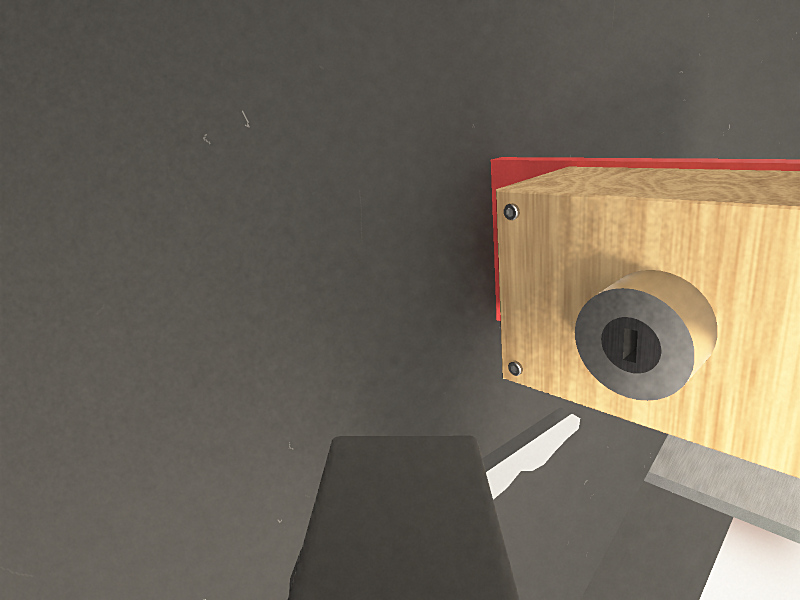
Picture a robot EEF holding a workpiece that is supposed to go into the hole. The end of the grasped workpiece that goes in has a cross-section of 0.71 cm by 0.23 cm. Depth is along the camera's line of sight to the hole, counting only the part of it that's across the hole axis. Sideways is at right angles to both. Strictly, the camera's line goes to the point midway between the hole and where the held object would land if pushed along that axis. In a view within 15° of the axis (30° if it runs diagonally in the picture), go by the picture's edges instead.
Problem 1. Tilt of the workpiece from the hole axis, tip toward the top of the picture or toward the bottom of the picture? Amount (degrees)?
down, 5 degrees
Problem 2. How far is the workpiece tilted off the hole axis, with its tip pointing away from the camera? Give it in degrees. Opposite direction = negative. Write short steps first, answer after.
If it were straight, the workpiece would be seen about 42° from end-on
It's seen about 44° from end-on
Its back end leans 44 - 42 = 2° further from the camera, so its tip points nearer to the camera
Answer: -2
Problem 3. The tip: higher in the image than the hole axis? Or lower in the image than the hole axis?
lower
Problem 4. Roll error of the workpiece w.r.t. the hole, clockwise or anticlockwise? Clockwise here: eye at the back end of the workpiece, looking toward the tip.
clockwise
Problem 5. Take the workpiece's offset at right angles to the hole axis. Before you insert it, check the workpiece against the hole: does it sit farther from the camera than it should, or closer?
Closer
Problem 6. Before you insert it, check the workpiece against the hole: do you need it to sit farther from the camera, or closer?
Farther
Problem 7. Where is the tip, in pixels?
[573, 420]
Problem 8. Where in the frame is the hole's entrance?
[630, 345]
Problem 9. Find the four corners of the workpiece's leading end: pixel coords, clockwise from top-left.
[568, 412], [580, 418], [578, 428], [567, 422]
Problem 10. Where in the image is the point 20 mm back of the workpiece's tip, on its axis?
[496, 474]
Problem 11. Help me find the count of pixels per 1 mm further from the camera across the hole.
4.0
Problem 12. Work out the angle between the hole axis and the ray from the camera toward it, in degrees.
33 degrees
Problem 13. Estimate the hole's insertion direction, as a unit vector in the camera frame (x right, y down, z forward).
[0.70, -0.31, 0.64]
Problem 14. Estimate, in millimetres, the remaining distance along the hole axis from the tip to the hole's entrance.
32.9 mm
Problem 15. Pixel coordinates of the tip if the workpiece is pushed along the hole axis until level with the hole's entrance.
[651, 349]
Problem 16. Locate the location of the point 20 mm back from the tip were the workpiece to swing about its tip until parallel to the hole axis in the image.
[506, 481]
